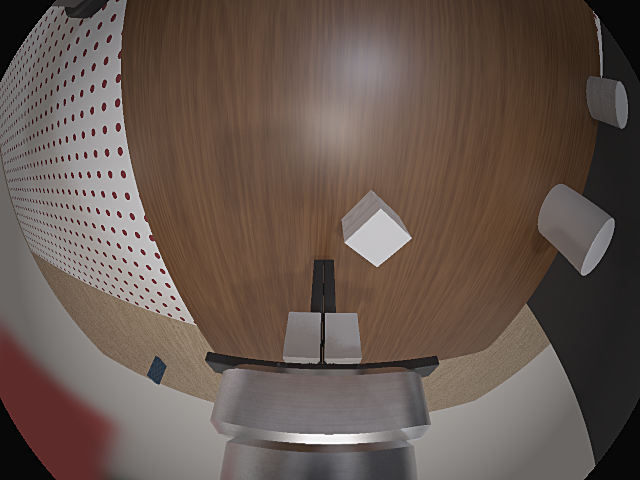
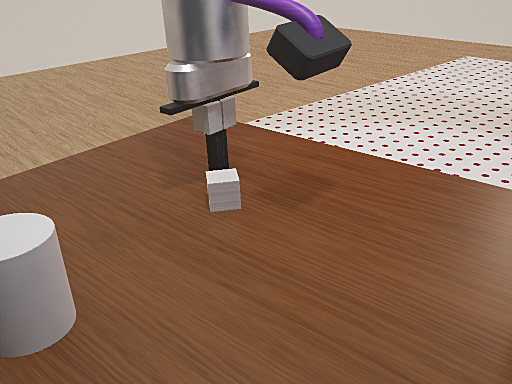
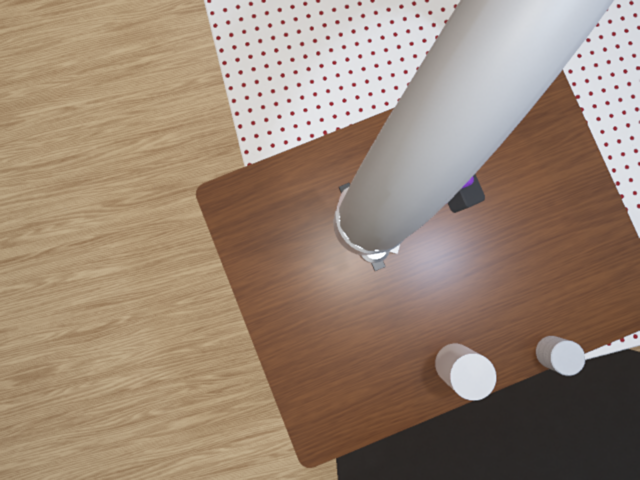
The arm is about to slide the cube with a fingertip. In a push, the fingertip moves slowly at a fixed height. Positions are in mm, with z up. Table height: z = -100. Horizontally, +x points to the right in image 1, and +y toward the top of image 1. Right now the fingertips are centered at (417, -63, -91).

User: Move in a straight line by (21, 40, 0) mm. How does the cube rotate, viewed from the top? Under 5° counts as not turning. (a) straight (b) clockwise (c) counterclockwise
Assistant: b

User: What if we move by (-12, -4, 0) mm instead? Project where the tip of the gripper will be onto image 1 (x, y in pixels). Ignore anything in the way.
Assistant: (308, 271)
